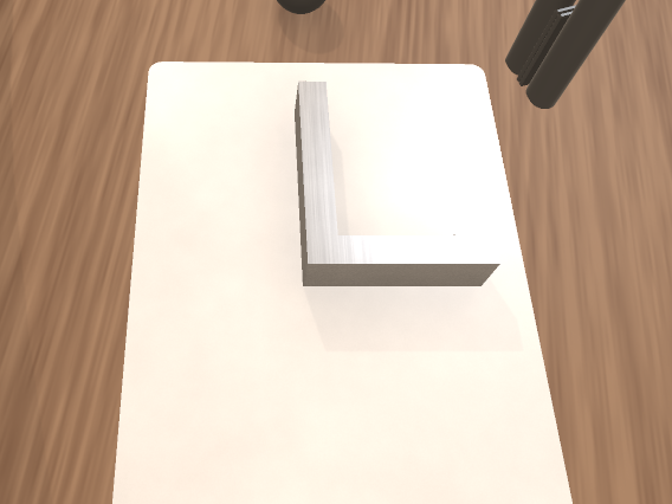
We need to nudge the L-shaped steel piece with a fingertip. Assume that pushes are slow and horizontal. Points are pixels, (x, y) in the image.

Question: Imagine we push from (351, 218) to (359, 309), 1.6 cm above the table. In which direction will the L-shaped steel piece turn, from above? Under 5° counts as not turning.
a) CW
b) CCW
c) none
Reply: c
